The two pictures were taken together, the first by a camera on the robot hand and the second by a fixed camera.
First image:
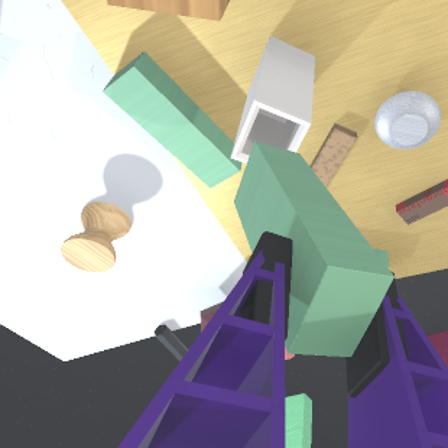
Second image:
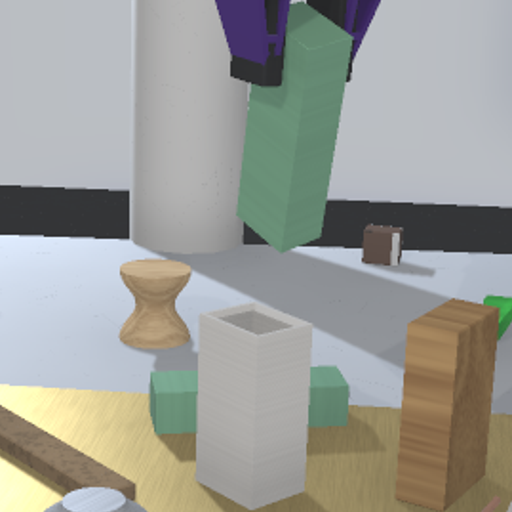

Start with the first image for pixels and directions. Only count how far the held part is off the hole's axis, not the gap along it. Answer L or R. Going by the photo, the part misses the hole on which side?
R
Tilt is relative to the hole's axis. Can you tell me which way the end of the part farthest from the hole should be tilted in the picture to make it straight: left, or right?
Left
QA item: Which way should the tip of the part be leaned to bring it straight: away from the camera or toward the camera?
The tip should be leaned 18° toward the camera.
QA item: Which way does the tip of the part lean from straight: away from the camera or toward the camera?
The tip leans 18° away from the camera.
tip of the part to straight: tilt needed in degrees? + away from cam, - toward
-18°
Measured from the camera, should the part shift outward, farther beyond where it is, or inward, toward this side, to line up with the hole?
Outward
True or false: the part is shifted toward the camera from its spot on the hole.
True
